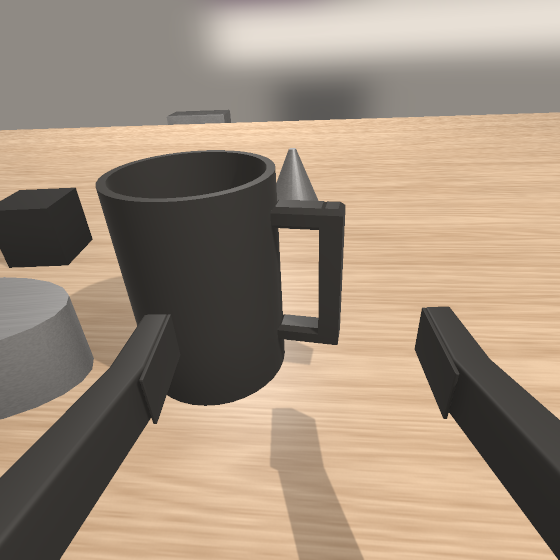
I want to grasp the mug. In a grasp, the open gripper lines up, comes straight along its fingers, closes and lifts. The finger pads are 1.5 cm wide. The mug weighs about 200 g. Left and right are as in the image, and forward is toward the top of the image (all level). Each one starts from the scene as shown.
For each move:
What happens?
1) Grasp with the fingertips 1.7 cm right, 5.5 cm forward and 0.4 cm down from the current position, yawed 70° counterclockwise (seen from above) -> It's held firmly, and lifts cleanly.
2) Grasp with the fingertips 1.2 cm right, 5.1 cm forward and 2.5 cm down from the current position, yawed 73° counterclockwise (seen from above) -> It's held firmly, and lifts cleanly.
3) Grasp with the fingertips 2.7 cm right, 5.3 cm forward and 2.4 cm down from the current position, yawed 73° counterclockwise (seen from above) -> The fingers miss it, and close on air.
